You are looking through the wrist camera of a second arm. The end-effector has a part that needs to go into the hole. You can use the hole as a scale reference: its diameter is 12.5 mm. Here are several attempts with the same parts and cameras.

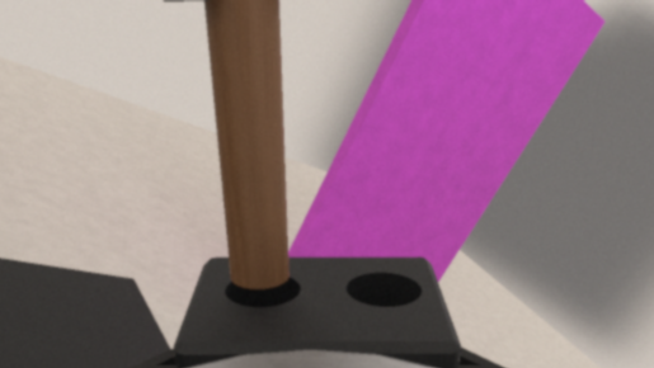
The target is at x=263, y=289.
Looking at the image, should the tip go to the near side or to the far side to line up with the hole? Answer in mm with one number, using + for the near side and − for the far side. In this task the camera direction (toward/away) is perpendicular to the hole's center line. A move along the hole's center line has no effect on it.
0

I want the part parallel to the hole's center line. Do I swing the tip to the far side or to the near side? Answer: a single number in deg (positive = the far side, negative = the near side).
0.0

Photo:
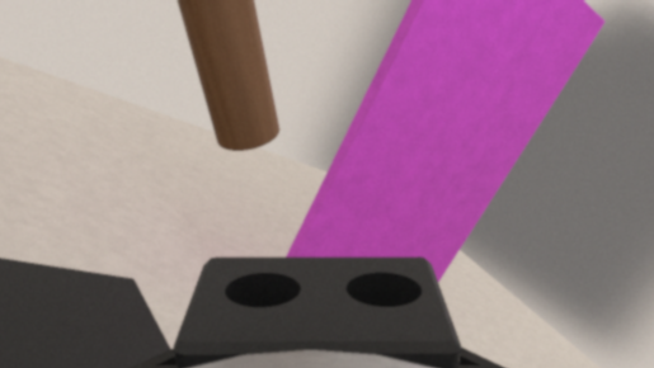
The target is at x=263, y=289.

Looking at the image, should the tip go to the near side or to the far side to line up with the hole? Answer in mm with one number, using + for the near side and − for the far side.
4

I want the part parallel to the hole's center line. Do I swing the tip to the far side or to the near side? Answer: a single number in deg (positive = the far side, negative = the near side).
-12.8

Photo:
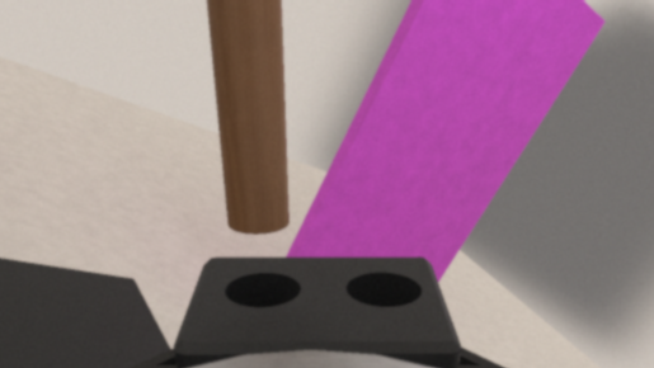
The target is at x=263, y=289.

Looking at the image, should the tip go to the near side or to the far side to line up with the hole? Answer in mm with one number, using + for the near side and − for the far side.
0

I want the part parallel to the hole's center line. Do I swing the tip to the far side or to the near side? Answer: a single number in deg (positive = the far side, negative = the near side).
0.0

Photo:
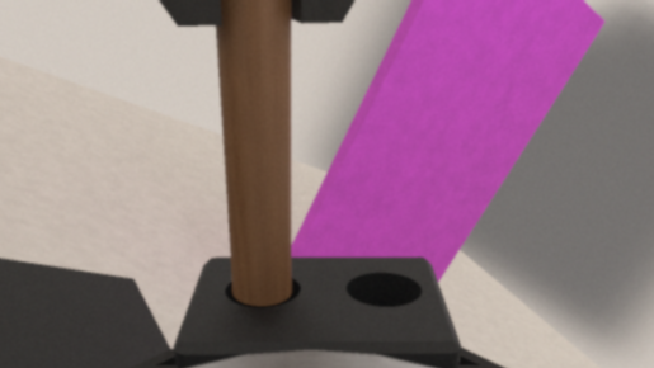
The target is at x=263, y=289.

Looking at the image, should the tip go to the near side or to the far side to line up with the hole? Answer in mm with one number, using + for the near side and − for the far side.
-1

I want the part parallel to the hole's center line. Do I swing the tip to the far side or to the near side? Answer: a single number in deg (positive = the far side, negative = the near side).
-1.4

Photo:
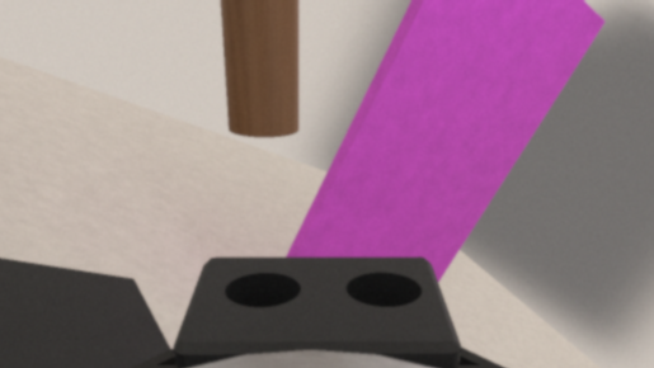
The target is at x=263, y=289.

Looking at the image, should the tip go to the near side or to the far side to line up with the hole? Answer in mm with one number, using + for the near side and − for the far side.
-4

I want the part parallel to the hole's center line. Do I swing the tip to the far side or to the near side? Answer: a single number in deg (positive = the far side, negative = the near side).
0.2

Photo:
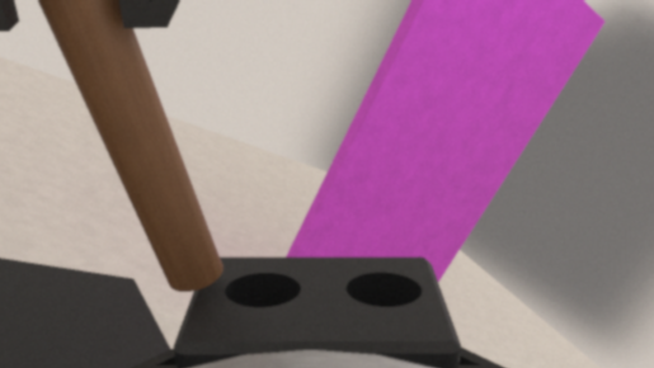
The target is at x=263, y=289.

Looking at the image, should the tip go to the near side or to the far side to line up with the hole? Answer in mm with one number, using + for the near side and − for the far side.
5

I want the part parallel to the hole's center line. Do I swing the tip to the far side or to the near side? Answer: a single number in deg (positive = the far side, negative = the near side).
-6.9

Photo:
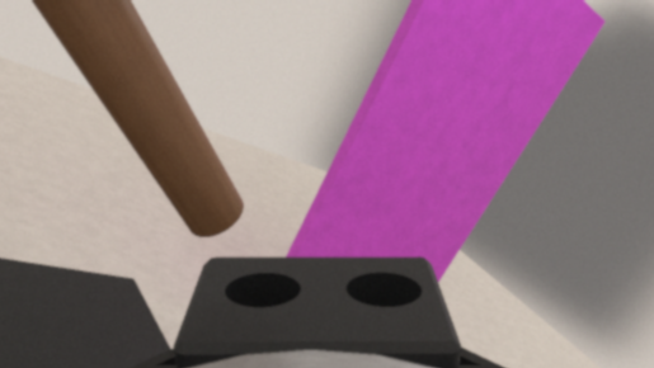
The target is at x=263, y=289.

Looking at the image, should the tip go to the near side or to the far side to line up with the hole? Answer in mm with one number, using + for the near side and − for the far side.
3

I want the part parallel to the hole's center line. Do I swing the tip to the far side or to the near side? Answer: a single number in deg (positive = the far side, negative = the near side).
-19.6
